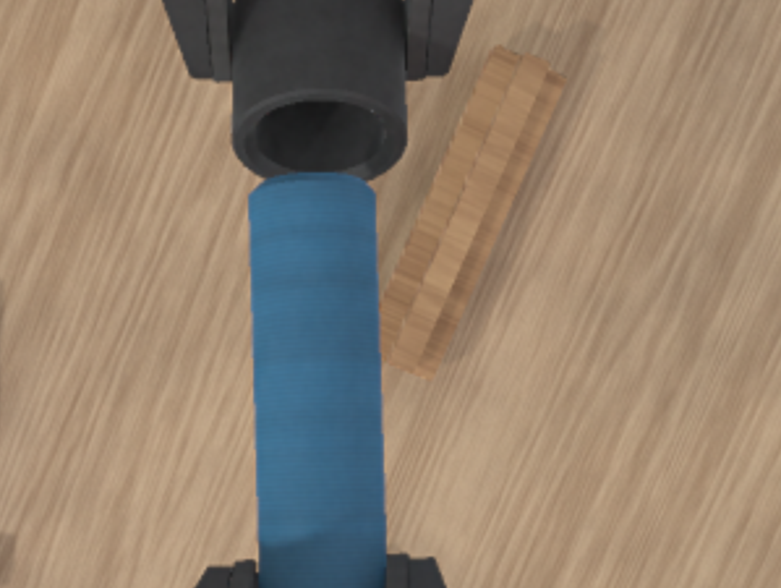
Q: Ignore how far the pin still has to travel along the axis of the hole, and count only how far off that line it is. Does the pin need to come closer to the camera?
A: No.

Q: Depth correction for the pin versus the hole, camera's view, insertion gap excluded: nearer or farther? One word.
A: farther

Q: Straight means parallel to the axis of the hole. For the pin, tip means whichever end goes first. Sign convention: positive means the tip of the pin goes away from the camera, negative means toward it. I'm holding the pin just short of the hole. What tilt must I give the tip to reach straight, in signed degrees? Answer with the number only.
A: 18

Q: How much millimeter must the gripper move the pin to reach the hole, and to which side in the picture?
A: 1 mm to the right

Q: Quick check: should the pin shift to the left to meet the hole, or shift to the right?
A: It should shift to the right.

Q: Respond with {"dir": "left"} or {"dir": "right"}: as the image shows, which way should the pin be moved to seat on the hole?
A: {"dir": "right"}
